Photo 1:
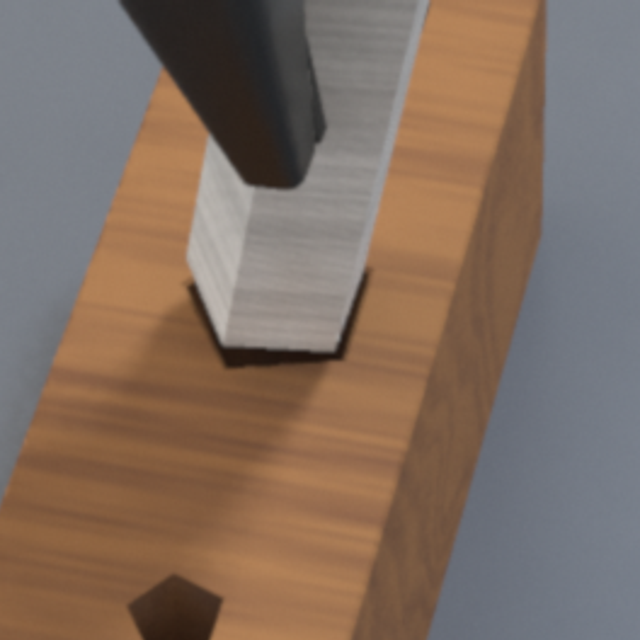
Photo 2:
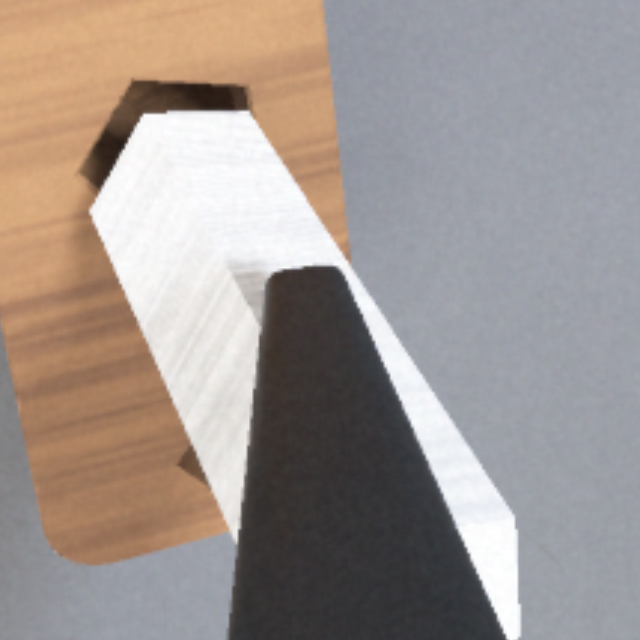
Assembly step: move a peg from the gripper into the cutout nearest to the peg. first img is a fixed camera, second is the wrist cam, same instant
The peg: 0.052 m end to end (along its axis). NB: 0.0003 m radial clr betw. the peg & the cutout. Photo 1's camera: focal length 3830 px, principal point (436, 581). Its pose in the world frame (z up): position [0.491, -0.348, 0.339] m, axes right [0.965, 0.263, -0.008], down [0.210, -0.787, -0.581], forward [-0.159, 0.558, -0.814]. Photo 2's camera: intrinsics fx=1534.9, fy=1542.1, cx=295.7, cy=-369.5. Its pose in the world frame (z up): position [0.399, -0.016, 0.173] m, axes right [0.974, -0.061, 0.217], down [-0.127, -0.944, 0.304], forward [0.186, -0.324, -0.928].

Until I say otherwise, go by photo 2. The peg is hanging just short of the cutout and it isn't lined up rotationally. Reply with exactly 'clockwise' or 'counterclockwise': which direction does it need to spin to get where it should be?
counterclockwise
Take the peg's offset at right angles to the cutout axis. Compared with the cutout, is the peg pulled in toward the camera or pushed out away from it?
Pushed out
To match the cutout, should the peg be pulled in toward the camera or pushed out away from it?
Pulled in
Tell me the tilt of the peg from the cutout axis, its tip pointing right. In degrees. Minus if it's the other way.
-10
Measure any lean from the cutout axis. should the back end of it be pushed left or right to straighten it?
left
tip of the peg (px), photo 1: (276, 286)
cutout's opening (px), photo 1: (279, 300)
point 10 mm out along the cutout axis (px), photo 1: (275, 235)
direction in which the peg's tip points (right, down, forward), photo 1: [-0.17, 0.54, 0.82]
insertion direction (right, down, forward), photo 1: [0.01, 0.58, 0.81]
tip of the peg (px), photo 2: (181, 181)
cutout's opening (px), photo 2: (175, 154)
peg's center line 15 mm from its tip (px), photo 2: (234, 278)
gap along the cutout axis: 3.2 mm
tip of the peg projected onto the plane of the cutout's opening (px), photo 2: (176, 161)
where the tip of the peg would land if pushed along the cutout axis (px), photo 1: (277, 307)
